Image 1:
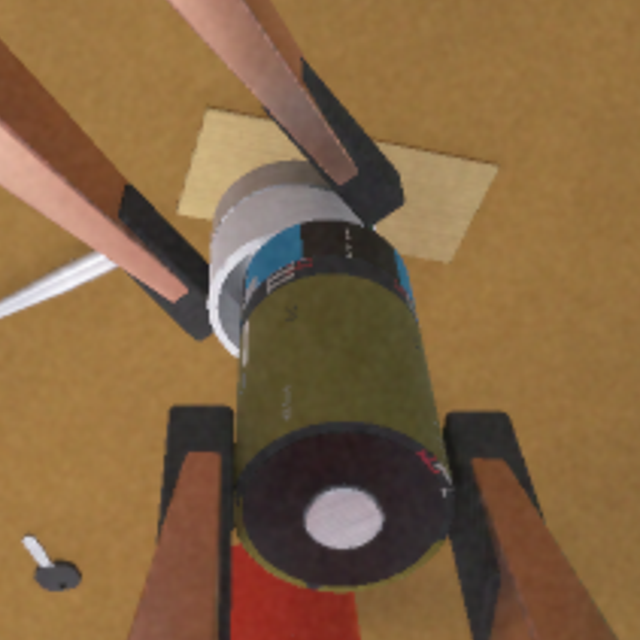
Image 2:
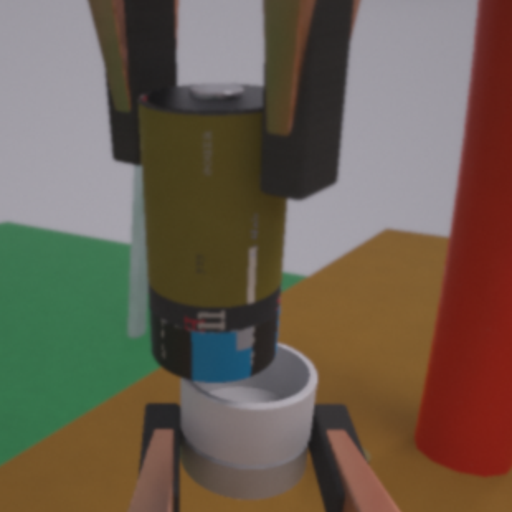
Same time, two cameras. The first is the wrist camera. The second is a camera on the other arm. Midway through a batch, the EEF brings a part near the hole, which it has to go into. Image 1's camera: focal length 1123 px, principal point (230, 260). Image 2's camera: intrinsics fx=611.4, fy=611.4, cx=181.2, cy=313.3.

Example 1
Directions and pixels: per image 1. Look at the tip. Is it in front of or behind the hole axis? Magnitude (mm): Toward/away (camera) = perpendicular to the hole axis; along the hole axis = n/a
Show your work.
Image 1: tip at (325, 292), hole at (298, 307)
Image 2: tip at (213, 347), hole at (248, 368)
Let g be the gap along the axis, d the offset away from image 1's camera, and s the offset to the right in image 1
s ≈ 4.6 mm
In image 1 it looks -2.0 mm out along the axis: 0.58 g + 0.81 d - 0.02 s = -2.0
In image 2 it looks 3.9 mm out along the axis: 0.86 g + 0.46 d + 0.23 s = 3.9
Solving: g = 7.4 mm, d = -7.7 mm
Answer: 7.7 mm in front
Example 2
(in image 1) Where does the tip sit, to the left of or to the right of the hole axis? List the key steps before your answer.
Tip at (325, 292), hole at (298, 307)
Gap along the axis ≈ 7.4 mm
Pushed straight in, it lands at (322, 266)
Its miss has a component of 28.3 px to the right
Scale that way ≈ 6.17 px/mm
Offset = 28.3 / 6.17 = 4.6 mm
Answer: right
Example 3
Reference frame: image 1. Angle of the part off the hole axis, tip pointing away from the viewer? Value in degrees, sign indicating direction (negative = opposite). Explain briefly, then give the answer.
If it were straight, the part would be seen about 35° from end-on
It's seen about 31° from end-on
Its tail end leans 35 - 31 = 4° toward the viewer, so its tip points away from the viewer
Answer: 4
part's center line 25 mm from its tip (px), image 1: (333, 387)
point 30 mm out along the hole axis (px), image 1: (306, 430)
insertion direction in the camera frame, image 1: [0.01, -0.55, 0.84]
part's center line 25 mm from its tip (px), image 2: (214, 235)
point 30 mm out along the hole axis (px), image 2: (257, 238)
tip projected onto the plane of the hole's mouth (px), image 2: (212, 377)
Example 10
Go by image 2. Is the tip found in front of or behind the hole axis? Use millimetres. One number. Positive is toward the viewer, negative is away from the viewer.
4.6
